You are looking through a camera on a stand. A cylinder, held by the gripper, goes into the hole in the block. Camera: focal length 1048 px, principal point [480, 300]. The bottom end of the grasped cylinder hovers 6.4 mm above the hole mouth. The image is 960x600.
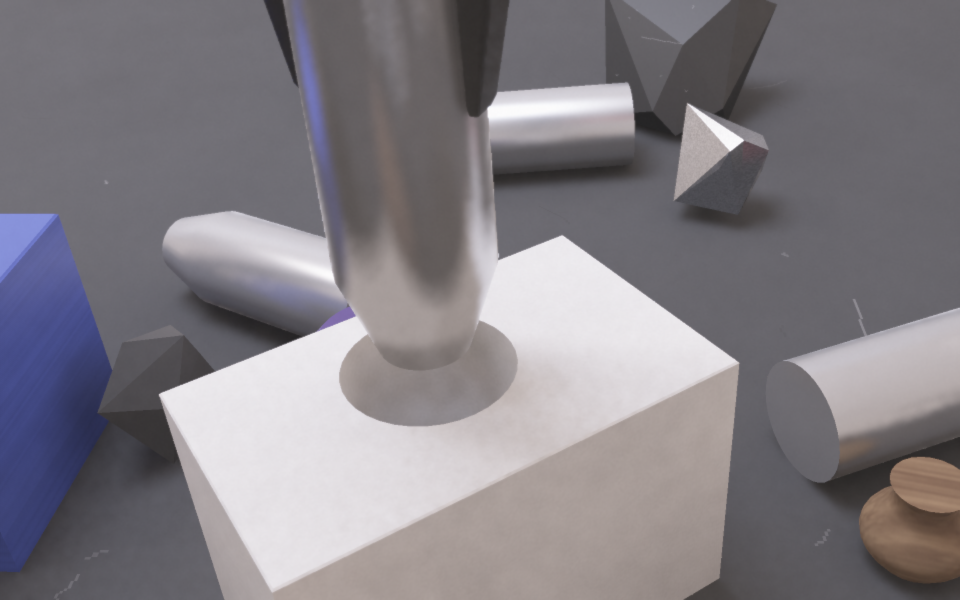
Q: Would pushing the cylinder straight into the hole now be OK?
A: Yes. It's lined up and straight, so slide it straight in.

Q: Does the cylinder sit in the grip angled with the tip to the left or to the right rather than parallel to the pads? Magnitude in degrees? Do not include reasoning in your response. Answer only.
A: 0°
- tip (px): [425, 340]
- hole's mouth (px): [428, 366]
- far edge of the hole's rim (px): [421, 314]
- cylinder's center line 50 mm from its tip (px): [396, 105]
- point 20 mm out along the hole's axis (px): [418, 283]
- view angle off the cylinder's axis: 53°
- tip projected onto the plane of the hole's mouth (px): [428, 366]
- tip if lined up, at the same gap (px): [425, 340]
